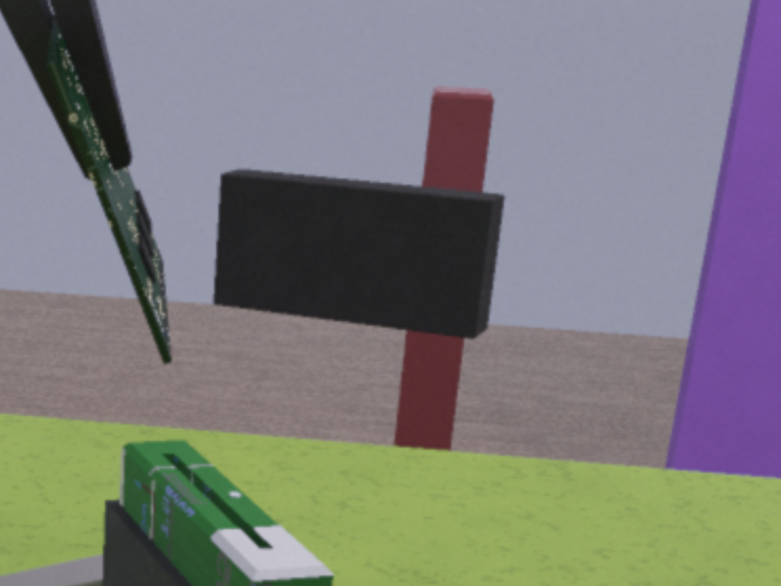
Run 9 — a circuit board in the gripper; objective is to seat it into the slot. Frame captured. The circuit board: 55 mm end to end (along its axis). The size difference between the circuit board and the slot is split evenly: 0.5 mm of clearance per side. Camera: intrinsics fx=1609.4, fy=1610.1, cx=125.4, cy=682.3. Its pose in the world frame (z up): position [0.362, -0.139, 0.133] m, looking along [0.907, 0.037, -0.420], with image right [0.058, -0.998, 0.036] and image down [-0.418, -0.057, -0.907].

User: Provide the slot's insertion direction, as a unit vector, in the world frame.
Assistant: [0.00, 0.00, -1.00]

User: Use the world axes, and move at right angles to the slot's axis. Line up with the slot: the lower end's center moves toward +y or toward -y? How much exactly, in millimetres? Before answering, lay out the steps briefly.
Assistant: Move to the right ≈ 11.1 mm, along [0.01, -1.00, 0.00]
Move away from the viewer ≈ -32.1 mm, along [1.00, 0.01, 0.00]
y: 11.1 × -1.0 + -32.1 × 0.01 = -11.4 mm
Answer: -y, 11.4 mm

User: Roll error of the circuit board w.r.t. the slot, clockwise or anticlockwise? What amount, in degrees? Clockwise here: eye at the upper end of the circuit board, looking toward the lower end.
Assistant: clockwise, 17°

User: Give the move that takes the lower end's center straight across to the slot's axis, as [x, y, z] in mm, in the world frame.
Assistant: [-32.0, -11.4, 0.0]

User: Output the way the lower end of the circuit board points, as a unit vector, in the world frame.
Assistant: [0.16, -0.38, -0.91]

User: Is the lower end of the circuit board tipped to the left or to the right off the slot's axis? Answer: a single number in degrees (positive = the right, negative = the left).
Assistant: +23

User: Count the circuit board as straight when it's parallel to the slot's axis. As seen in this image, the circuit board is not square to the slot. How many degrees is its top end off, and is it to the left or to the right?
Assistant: 23 degrees, to the left

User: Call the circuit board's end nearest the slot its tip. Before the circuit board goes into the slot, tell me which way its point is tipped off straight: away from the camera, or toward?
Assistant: Away

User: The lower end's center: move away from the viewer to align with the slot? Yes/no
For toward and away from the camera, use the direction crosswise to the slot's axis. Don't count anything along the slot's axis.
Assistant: no

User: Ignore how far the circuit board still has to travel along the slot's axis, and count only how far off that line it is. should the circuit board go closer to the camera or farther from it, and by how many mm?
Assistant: closer to the camera, 32.1 mm
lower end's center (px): (163,309)
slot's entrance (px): (213,497)
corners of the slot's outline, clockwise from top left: (161,453), (173,453), (274,548), (260,549)
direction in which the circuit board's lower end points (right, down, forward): [0.36, 0.78, 0.52]
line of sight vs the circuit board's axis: 70°
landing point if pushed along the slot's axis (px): (157,444)
